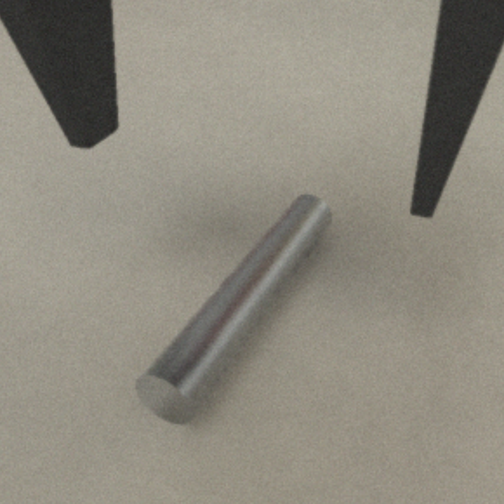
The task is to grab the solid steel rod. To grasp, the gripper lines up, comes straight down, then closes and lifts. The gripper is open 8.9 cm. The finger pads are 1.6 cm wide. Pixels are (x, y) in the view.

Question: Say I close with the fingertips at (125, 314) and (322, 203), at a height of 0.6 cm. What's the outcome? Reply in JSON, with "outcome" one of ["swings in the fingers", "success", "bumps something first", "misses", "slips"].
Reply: {"outcome": "slips"}
